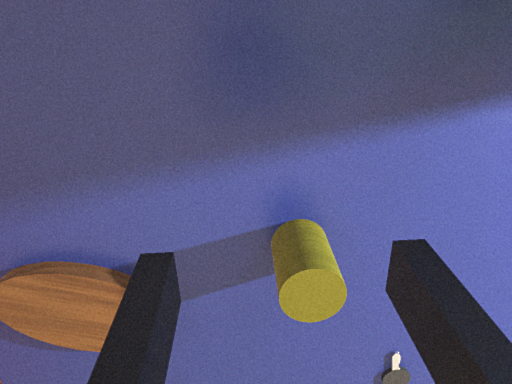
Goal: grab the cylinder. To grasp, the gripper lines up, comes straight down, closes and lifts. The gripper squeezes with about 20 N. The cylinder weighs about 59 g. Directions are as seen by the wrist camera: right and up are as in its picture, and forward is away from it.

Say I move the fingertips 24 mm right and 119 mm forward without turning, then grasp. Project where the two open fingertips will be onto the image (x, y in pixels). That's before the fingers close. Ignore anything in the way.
[256, 232] and [358, 227]

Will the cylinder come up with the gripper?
No
